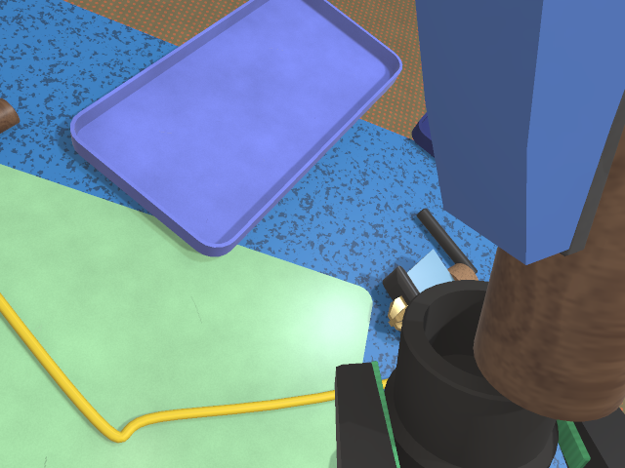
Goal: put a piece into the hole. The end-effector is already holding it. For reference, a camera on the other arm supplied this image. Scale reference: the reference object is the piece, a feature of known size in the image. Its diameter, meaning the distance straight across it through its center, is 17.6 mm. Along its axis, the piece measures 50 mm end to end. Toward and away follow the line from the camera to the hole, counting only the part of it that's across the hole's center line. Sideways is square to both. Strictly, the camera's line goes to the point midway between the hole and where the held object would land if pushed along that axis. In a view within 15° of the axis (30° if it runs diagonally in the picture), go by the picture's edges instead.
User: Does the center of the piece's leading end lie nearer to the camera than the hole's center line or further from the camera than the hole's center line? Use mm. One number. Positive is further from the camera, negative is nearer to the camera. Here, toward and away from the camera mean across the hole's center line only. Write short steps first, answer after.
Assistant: Leading end at (545, 364), hole at (487, 330)
Gap along the axis ≈ 2.8 mm
Pushed straight in, it lands at (540, 380)
Its miss has a component of 29.5 px nearer to the camera
Scale that way ≈ 5.09 px/mm
Offset = 29.5 / 5.09 = 5.8 mm
Answer: -5.8

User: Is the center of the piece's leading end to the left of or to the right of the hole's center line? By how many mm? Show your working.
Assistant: Leading end at (545, 364), hole at (487, 330)
Gap along the axis ≈ 2.8 mm
Pushed straight in, it lands at (540, 380)
Its miss has a component of 64.1 px to the right
Scale that way ≈ 8.14 px/mm
Offset = 64.1 / 8.14 = 7.9 mm
Answer: 7.9 mm right

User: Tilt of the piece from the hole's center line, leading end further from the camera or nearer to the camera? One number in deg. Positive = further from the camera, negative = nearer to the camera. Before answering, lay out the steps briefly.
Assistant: If it were straight, the piece would be seen about 47° from end-on
It's seen about 49° from end-on
Its back end leans 49 - 47 = 2° further from the camera, so its leading end points nearer to the camera
Answer: -2

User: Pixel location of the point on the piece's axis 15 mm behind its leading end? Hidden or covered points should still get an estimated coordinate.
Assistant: (581, 266)

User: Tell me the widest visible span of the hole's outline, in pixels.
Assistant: 137

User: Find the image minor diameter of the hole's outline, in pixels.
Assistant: 85

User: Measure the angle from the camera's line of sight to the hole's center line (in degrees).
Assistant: 49

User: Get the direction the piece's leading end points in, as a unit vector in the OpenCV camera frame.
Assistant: [-0.02, 0.84, 0.54]

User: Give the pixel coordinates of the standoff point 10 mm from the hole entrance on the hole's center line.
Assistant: (502, 274)

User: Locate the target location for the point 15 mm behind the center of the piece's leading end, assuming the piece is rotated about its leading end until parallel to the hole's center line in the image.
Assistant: (580, 268)

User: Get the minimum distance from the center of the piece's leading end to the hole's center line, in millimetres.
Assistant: 9.8
